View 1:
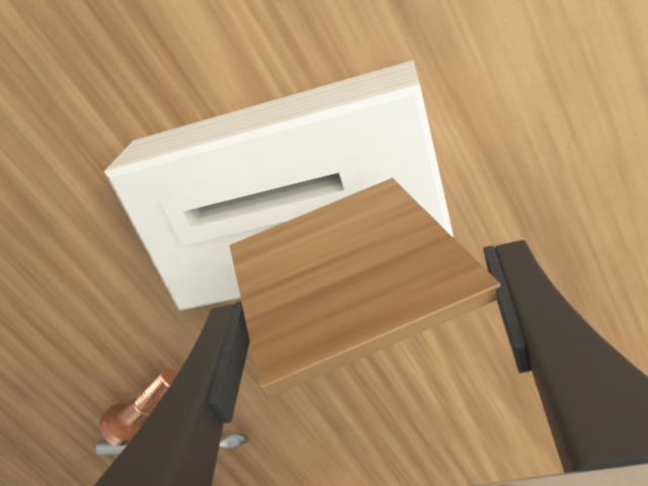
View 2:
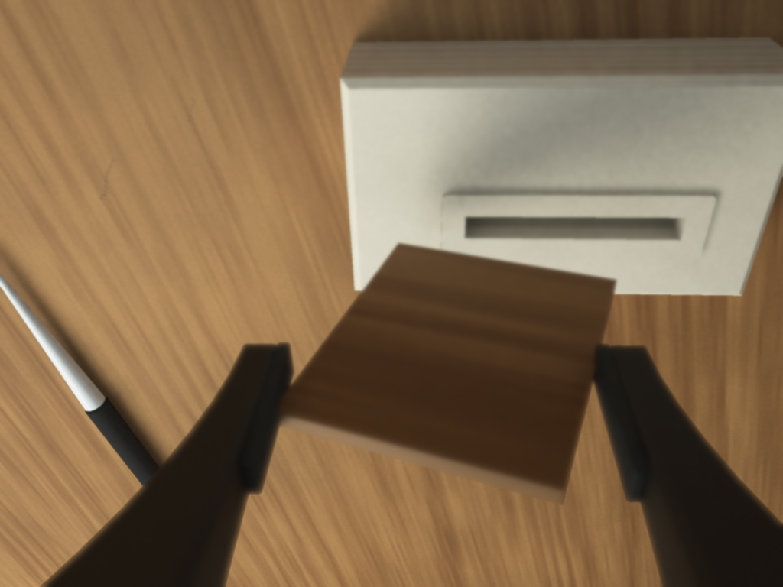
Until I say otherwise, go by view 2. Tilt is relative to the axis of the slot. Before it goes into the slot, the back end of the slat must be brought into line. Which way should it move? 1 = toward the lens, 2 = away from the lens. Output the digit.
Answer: 2

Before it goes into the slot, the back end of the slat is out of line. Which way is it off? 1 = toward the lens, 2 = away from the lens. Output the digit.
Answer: 1

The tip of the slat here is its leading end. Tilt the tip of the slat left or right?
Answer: Left

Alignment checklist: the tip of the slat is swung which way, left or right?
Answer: right

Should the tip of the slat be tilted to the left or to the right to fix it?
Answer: The tip should be tilted to the left.

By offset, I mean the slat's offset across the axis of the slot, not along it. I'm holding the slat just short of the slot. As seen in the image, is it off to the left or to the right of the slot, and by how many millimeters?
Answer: To the left, 14.2 mm

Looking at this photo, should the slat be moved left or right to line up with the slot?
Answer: It should be moved right.
